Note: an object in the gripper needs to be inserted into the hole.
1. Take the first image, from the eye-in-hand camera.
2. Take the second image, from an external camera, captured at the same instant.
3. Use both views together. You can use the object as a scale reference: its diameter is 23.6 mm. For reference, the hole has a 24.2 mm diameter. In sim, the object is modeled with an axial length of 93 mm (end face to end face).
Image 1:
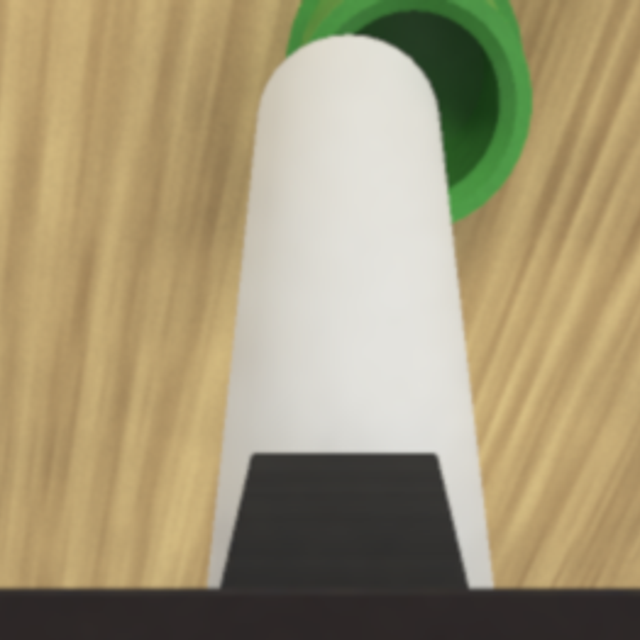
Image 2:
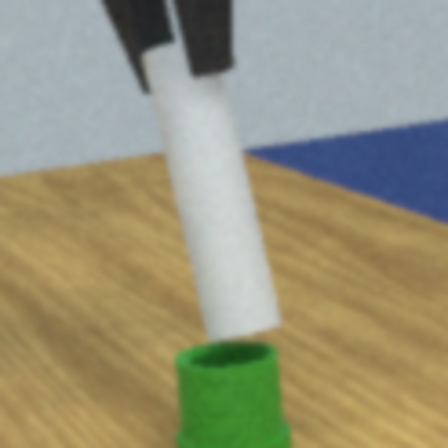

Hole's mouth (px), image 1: (411, 112)
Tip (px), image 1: (348, 128)
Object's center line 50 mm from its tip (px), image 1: (349, 369)
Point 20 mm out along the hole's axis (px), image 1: (418, 152)
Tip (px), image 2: (245, 331)
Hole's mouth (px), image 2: (226, 354)
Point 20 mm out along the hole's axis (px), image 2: (220, 292)
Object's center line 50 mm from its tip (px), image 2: (209, 177)
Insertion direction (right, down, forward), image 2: [0.11, 0.98, 0.18]
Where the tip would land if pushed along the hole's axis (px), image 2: (246, 348)
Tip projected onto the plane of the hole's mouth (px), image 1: (348, 118)

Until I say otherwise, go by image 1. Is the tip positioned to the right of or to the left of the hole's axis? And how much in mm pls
Left, 8.5 mm

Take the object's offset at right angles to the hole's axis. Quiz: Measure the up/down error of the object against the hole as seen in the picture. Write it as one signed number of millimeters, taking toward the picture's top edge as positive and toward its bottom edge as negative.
-0.8 mm

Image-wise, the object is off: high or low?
Low

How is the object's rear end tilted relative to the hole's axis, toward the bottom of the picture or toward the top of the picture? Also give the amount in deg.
Down, 13.5°

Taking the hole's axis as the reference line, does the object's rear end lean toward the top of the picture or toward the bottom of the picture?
Down
